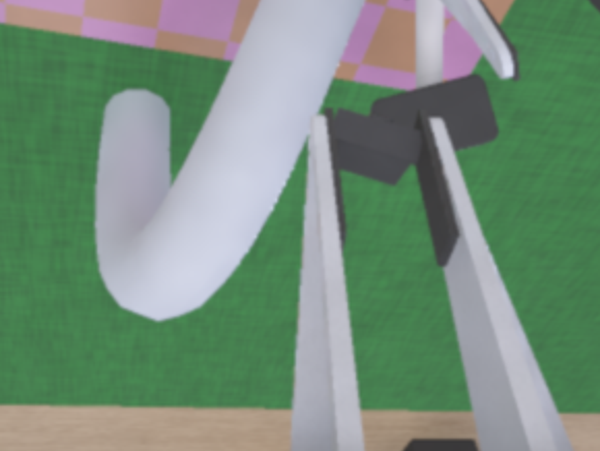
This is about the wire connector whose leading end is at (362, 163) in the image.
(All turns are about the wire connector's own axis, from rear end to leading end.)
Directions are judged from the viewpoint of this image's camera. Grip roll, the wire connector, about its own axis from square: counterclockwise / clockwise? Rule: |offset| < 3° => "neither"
clockwise
